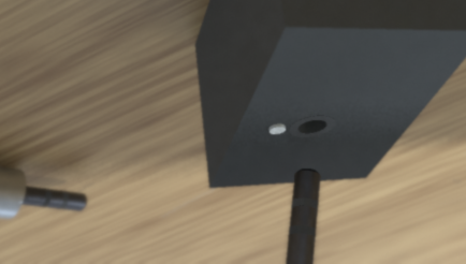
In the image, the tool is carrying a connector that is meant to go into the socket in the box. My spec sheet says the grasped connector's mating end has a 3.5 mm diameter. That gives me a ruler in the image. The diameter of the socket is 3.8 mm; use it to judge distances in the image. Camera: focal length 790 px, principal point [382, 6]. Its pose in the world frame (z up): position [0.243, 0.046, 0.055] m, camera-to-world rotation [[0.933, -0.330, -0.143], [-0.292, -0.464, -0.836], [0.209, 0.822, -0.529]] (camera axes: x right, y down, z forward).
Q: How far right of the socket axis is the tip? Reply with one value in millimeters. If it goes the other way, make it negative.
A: -1.6

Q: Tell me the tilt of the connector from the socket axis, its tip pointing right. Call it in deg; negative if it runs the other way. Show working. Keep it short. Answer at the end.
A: Tip at [308, 171]
10 mm back along its center line: [300, 247]
If it were straight, that would be at [320, 245]
The difference has a component of 19.9 px left
At about 8.04 px/mm, that's 19.9 / 8.04 = 2.5 mm
Its tail end leans asin(2.5 / 10) = 14° that way, so its tip points right
=> +14

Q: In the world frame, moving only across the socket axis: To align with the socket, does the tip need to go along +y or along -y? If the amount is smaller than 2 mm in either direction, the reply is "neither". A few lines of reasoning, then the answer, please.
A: Move right ≈ 1.6 mm, along [0.95, -0.31, 0.00]
Move farther from the camera ≈ -6.3 mm, along [-0.31, -0.95, 0.00]
y: 1.6 × -0.31 + -6.3 × -0.95 = 5.5 mm
=> +y

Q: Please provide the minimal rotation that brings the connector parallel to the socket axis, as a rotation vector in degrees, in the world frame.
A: [4, 14, 0]

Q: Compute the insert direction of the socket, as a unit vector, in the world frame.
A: [0.00, 0.00, -1.00]

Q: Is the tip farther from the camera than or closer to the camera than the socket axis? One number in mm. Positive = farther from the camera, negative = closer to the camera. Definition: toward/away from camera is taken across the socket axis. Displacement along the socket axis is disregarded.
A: +6.3

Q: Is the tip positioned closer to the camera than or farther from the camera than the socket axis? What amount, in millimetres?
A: Farther, 6.3 mm

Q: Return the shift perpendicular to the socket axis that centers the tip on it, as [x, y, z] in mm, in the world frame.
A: [3.4, 5.6, 0.0]

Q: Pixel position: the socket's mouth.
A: [312, 126]

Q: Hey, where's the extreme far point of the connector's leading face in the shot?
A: [308, 174]

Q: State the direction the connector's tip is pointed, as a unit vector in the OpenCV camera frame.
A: [0.04, -0.84, 0.54]

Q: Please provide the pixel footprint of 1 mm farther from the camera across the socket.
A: 3.3

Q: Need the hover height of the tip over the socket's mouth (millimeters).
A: 3.4 mm

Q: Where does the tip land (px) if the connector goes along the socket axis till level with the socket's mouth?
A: [304, 148]

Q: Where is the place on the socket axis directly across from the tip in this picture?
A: [316, 150]
